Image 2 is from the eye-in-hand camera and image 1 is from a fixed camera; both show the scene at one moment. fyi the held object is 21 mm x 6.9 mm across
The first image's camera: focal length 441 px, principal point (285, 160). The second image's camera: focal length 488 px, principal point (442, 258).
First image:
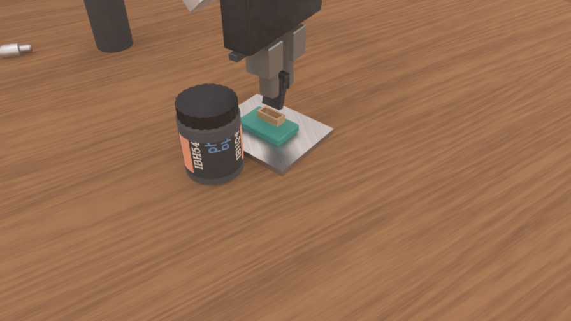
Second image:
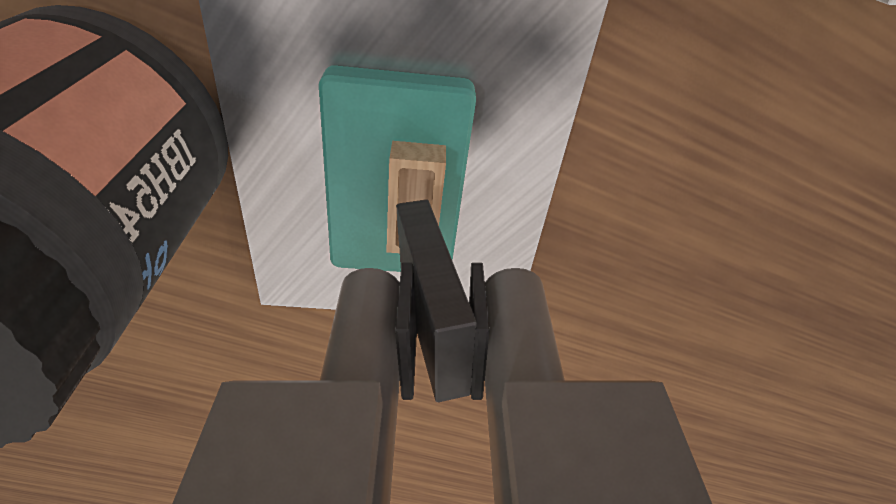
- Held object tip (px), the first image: (272, 105)
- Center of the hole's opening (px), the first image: (270, 112)
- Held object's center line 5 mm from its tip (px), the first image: (273, 101)
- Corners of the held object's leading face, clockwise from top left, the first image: (261, 103), (265, 101), (283, 108), (279, 110)
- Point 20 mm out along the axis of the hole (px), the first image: (270, 95)
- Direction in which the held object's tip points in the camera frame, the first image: [-0.17, 0.85, 0.50]
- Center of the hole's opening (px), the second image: (414, 211)
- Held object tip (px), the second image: (413, 239)
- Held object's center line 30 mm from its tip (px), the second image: (448, 345)
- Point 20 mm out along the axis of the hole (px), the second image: (409, 268)
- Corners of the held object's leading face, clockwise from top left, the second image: (395, 202), (428, 198), (429, 270), (401, 275)
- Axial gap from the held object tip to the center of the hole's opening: 9 mm
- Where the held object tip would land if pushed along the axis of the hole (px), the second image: (415, 216)
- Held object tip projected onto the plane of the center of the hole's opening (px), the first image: (272, 113)

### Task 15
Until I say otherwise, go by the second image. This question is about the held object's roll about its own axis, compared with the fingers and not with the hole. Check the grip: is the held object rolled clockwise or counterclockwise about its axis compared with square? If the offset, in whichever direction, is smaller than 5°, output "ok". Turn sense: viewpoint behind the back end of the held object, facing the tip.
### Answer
ok

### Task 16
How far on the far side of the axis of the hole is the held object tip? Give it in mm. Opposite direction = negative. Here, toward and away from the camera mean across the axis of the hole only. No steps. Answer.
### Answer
2

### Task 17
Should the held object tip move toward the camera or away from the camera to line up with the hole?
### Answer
Toward

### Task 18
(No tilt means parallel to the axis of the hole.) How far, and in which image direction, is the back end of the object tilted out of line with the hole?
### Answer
14° to the right

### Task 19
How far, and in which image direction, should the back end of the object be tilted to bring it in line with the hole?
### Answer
14° to the left

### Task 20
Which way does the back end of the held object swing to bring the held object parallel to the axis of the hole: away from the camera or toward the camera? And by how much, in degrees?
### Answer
Toward, 1°

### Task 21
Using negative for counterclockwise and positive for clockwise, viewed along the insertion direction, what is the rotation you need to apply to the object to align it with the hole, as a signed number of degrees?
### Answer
+6°

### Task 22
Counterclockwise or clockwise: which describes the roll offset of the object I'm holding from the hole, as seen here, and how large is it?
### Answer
Counterclockwise, 6°.
